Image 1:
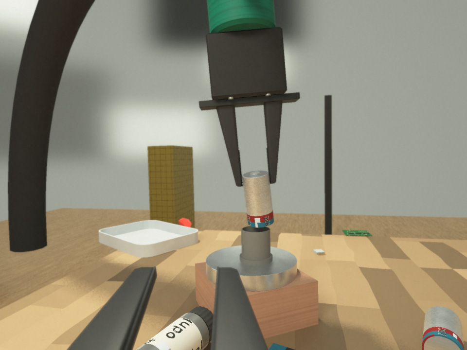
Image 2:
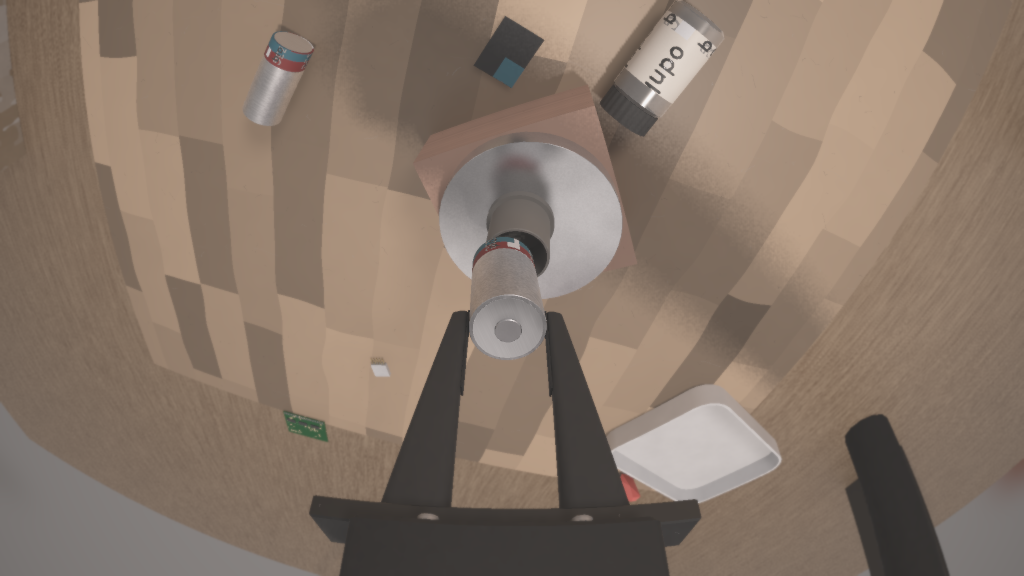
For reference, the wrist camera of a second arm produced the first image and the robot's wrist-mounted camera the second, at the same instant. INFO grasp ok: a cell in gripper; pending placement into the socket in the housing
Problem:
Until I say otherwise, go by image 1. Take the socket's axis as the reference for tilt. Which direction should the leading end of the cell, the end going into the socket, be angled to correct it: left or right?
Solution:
left

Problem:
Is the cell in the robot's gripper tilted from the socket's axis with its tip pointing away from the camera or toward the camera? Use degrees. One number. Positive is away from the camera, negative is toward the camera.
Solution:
11

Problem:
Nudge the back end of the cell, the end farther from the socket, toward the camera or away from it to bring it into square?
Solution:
Away from it

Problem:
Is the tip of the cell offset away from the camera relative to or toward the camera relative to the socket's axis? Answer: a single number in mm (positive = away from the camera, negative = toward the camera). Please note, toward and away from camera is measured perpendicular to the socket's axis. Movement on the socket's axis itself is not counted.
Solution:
0.4

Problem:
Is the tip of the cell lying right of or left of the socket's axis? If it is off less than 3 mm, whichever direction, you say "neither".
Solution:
Right

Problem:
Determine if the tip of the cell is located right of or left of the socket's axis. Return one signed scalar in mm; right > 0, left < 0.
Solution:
5.4

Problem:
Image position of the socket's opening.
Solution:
x=255, y=228

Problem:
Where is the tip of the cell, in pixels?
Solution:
x=260, y=222

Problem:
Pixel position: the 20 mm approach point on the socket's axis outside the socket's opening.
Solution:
x=255, y=208

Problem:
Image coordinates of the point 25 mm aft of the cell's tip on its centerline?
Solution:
x=258, y=198

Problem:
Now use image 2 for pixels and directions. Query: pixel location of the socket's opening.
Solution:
x=516, y=257

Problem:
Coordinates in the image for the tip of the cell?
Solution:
x=503, y=265

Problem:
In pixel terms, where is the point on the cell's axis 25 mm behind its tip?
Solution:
x=505, y=293

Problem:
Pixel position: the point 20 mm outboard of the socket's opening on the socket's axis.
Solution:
x=513, y=285

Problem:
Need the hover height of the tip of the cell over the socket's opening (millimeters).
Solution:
6.6

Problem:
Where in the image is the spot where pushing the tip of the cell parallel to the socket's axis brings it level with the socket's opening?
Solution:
x=504, y=256

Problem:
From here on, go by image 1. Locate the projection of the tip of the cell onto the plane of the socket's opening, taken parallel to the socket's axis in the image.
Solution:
x=261, y=228
